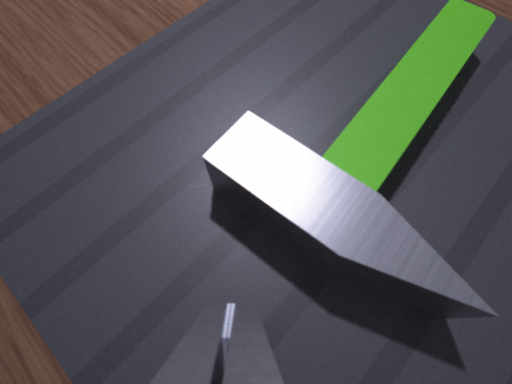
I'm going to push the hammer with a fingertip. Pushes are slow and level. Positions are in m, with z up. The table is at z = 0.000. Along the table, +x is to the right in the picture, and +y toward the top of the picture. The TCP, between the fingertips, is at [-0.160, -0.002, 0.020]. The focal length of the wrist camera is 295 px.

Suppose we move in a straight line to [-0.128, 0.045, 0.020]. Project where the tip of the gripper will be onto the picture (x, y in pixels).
[311, 201]

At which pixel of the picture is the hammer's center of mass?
[320, 198]

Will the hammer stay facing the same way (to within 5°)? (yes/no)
yes

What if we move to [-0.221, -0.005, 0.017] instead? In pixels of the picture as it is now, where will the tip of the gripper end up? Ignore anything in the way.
[66, 330]

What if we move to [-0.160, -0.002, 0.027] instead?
[230, 320]

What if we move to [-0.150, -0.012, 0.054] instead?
[260, 368]

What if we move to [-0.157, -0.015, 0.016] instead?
[241, 364]
